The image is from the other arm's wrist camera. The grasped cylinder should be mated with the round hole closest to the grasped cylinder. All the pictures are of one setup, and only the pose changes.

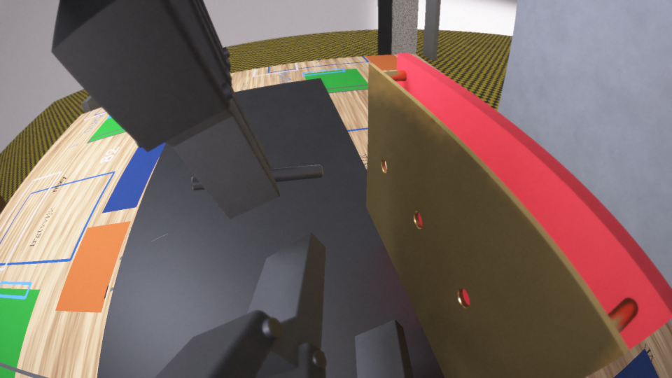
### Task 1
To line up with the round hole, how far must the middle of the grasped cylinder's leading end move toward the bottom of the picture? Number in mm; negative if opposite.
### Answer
2.9
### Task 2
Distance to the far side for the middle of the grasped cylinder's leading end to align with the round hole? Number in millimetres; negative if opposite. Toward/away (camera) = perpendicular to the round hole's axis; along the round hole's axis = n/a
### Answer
2.7
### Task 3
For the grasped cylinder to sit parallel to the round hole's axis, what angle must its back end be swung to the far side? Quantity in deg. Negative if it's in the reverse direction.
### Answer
11
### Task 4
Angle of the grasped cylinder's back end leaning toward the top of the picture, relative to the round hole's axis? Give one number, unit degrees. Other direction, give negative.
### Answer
6
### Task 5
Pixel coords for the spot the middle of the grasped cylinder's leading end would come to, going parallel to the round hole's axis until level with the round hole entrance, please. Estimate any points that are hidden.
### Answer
x=384, y=158
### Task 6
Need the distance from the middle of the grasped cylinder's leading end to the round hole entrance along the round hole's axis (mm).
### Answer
28.7 mm

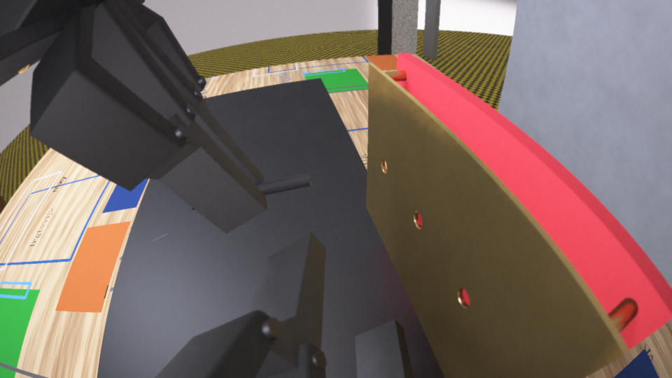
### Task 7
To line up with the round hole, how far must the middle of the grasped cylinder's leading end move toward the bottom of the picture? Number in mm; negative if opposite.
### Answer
0.3
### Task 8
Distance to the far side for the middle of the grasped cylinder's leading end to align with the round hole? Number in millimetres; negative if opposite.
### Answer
0.2
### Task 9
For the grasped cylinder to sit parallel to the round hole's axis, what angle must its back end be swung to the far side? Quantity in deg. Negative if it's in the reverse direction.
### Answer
0
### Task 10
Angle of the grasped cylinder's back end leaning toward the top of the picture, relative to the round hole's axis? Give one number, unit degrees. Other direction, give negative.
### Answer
0
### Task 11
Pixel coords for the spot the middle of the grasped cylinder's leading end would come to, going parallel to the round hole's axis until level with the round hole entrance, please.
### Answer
x=384, y=165
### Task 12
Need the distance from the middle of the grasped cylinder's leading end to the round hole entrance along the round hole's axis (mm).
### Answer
34.0 mm

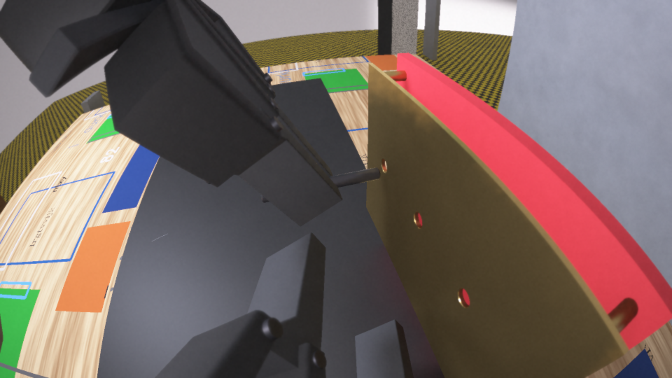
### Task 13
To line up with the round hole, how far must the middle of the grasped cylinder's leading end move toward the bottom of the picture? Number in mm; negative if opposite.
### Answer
-2.8
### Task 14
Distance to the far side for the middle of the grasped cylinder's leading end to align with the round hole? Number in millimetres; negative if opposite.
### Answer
-2.4
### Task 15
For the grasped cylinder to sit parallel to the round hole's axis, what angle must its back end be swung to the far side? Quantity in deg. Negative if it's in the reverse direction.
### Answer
0
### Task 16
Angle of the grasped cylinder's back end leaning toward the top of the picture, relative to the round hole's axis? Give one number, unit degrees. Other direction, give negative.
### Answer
0
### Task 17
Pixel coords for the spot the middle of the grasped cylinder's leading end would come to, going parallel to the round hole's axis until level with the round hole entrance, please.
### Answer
x=383, y=172
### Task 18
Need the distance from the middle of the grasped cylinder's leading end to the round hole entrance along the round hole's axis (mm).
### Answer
2.4 mm

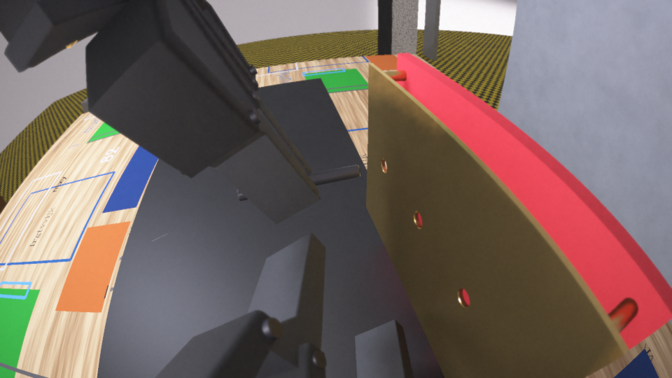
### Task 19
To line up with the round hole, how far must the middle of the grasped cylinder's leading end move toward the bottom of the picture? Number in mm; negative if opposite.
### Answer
0.0
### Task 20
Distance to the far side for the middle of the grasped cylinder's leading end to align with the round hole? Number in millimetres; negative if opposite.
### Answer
0.0
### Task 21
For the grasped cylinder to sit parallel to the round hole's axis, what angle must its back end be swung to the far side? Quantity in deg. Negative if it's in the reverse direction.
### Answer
0
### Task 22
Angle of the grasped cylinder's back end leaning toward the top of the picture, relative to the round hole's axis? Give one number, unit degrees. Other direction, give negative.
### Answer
0
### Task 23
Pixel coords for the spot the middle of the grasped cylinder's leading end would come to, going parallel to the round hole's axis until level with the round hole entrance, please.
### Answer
x=384, y=165
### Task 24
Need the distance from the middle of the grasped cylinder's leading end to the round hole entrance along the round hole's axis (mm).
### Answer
11.9 mm

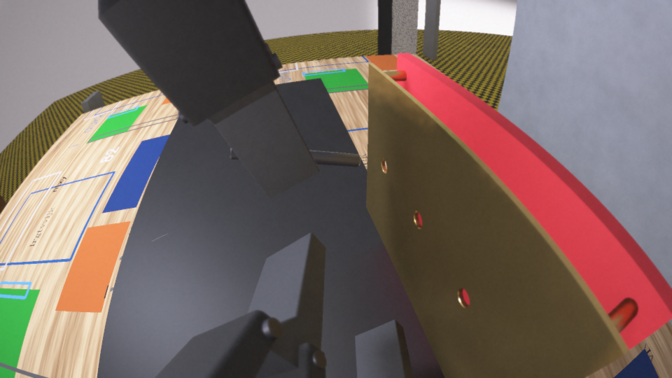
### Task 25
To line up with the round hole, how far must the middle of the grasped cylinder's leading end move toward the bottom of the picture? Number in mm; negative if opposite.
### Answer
4.3
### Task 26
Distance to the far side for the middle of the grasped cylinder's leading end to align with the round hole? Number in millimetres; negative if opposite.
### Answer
3.4
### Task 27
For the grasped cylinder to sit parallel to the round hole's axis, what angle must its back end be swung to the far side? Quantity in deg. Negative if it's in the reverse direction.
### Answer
9
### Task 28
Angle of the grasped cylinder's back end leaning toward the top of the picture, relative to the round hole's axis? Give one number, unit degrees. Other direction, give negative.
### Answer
14
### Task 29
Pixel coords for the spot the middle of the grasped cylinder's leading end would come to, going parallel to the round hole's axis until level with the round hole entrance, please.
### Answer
x=384, y=155
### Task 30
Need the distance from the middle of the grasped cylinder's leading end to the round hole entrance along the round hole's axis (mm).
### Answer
12.1 mm

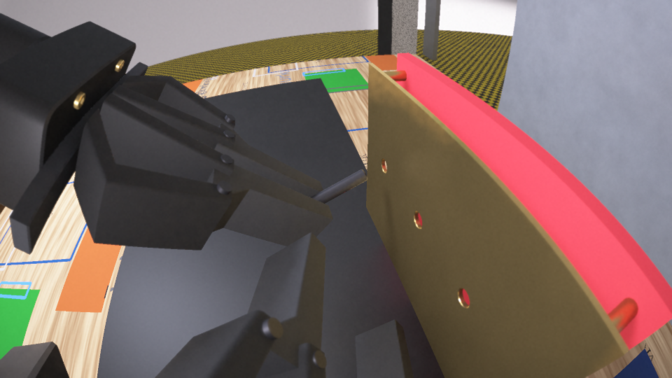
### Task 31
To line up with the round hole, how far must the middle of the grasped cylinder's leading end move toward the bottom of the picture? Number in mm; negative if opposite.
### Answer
-2.1
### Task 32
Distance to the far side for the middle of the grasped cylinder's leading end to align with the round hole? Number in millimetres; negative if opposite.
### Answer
-1.8
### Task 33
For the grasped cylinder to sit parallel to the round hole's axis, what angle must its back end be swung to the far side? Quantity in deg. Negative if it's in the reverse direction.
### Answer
-6
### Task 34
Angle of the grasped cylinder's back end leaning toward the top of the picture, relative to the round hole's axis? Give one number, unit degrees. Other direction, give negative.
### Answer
-17
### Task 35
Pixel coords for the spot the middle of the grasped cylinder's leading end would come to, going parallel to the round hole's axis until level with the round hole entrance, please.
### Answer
x=383, y=170
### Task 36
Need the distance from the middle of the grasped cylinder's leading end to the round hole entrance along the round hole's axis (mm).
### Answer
9.0 mm

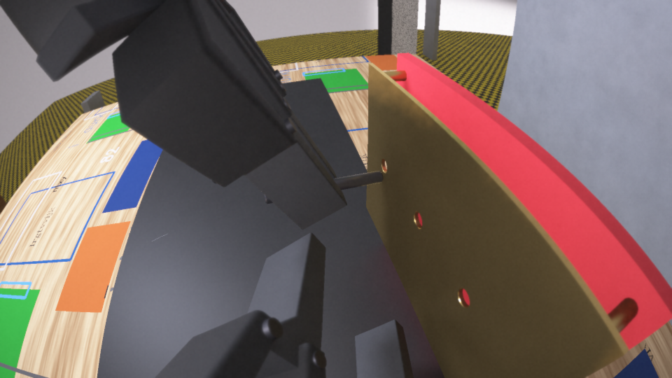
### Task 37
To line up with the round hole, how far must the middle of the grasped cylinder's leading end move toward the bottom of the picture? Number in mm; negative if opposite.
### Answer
-4.5
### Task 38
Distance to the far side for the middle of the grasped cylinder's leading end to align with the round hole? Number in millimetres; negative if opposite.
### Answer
-4.2
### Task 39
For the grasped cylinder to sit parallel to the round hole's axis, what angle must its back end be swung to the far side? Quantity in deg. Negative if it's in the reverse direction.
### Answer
6
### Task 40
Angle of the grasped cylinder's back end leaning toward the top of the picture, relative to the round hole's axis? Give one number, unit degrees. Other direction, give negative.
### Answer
1
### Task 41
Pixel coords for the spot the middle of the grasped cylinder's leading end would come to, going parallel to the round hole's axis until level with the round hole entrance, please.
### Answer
x=383, y=176
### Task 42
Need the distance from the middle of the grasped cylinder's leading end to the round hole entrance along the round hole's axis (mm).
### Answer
1.0 mm
